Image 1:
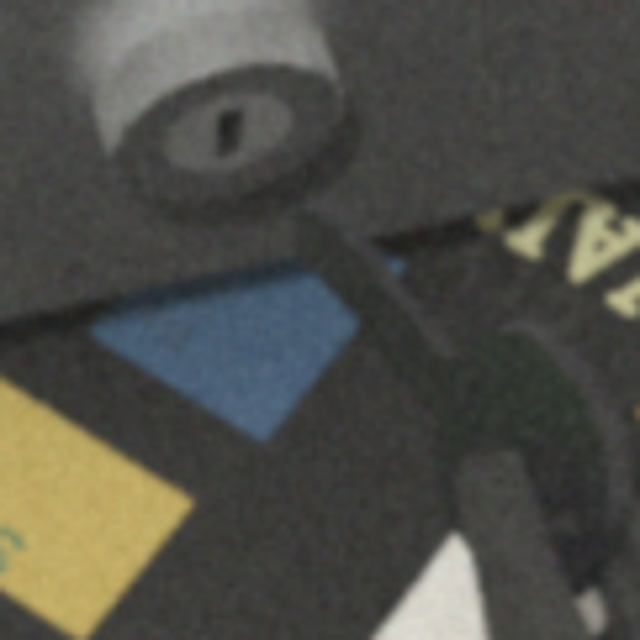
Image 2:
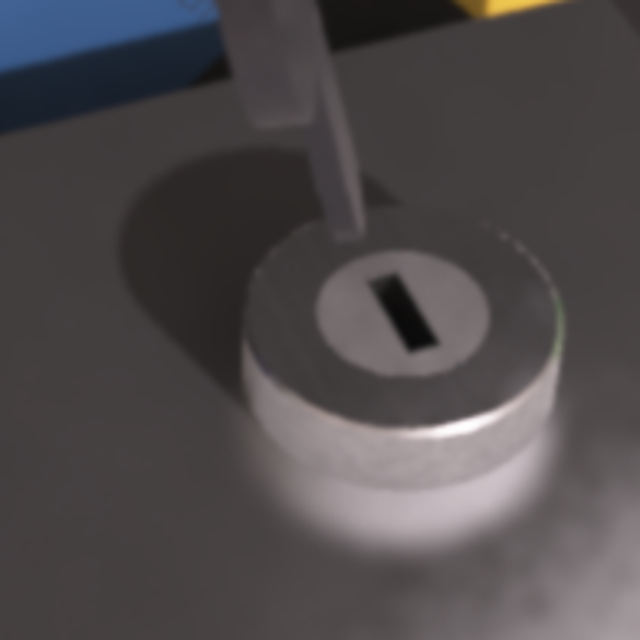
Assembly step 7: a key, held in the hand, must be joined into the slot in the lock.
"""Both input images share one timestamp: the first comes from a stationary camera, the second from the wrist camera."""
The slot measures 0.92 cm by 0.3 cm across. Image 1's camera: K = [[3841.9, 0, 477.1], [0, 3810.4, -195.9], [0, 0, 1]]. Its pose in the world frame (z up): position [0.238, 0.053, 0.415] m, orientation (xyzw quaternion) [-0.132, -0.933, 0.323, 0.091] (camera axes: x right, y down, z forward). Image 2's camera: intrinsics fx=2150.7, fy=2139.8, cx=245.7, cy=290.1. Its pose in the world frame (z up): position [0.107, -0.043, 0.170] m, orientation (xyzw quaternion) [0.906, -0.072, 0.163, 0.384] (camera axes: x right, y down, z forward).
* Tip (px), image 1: [303, 209]
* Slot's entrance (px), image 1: [229, 133]
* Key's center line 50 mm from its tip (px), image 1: [561, 498]
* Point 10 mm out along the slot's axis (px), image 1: [253, 206]
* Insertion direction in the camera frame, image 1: [-0.30, -0.76, 0.58]
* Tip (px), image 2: [350, 227]
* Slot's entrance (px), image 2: [402, 312]
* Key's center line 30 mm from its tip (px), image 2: [293, 21]
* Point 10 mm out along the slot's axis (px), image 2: [408, 227]
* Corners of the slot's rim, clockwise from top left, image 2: [365, 280], [397, 271], [441, 345], [408, 354]
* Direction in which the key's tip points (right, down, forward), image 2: [0.17, 0.44, 0.88]
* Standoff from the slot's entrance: 11.9 mm
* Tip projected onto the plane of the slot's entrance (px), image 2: [346, 328]
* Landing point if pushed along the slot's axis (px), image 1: [273, 123]

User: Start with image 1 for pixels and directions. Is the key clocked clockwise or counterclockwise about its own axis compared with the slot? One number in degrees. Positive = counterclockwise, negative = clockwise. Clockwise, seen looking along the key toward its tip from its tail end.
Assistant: -21

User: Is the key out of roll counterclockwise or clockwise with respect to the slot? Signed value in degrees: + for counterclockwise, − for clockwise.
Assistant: -21

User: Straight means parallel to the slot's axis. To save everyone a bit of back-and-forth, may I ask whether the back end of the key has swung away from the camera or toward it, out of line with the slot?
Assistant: Toward

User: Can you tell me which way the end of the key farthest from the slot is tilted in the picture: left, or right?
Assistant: Right

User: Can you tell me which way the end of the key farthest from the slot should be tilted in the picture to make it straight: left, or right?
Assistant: Left

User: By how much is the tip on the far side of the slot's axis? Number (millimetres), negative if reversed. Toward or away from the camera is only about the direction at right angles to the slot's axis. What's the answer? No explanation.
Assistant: 1.0

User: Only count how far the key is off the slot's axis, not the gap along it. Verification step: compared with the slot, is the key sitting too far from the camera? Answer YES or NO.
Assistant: YES

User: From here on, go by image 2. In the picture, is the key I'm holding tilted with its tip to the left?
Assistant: No

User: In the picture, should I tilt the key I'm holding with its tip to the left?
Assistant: Yes
